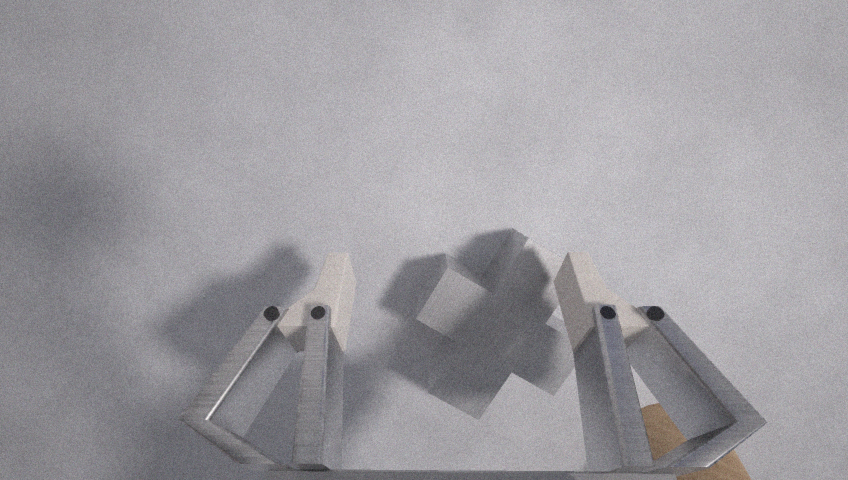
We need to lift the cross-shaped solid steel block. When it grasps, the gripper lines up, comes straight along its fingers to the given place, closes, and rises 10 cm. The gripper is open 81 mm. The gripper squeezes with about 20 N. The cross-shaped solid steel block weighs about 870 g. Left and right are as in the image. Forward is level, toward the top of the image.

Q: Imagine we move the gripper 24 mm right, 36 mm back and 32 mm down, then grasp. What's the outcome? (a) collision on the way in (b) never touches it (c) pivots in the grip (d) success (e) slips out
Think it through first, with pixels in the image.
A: Open fingertips: (417, 323) and (581, 323)
Their height above the table: 14 mm
Way in: clear.
The fingers overlap it by 30 mm from their tips.
Width at the pads: 72 mm
Once gripped, the pads press on it head-on.
Weight: about 870 g
Center of mass: (496, 320)
The pads can hold that.
Answer: d

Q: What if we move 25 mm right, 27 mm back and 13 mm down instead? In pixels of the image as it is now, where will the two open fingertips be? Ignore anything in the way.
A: (416, 319) and (602, 319)

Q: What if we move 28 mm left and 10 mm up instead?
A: (270, 275) and (492, 274)

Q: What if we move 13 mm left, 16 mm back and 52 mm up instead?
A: (261, 378) and (576, 379)

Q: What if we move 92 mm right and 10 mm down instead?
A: (577, 262) and (774, 262)

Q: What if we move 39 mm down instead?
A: (369, 248) and (531, 247)

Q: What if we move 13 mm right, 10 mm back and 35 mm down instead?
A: (394, 270) and (559, 270)

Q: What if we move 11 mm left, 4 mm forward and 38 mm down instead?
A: (347, 240) and (511, 239)
